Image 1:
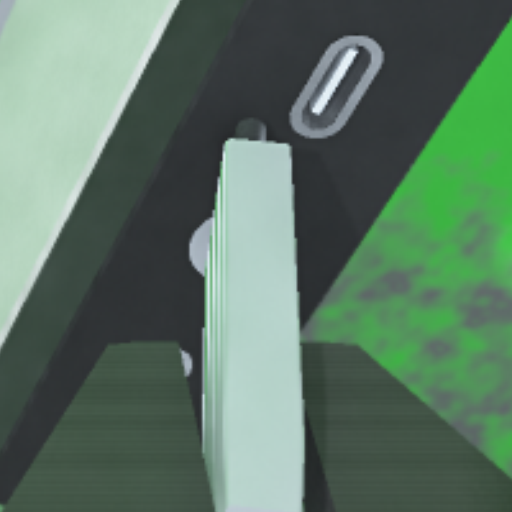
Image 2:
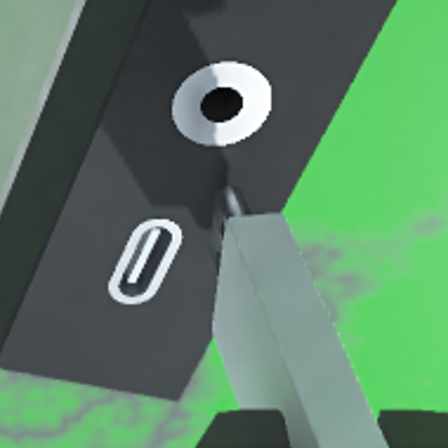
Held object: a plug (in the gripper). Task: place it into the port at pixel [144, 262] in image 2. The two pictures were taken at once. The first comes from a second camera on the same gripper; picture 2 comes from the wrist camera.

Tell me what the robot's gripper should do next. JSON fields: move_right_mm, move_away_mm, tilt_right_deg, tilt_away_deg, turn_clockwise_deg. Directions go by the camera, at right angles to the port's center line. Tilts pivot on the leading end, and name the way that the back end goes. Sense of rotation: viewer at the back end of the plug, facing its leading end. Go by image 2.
{"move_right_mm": -8.0, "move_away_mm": 4.3, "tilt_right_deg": -5, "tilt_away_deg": -3, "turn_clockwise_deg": 18}
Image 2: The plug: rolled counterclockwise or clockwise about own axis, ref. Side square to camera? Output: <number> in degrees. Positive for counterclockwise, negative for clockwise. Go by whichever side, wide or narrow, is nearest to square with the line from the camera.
-22
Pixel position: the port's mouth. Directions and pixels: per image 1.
[335, 87]
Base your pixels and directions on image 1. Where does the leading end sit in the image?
[246, 157]
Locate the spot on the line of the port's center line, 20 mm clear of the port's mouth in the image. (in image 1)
[372, 241]
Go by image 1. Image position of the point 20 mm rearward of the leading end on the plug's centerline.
[247, 308]
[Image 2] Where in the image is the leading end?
[224, 219]
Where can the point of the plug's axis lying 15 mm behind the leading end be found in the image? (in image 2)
[271, 334]
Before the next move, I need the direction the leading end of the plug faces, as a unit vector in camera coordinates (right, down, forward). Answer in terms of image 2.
[-0.16, -0.69, 0.71]
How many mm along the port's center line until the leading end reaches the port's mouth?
1.8 mm
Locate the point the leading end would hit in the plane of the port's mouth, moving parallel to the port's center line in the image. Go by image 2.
[221, 207]
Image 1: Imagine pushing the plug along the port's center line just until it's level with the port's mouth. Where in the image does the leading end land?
[244, 144]
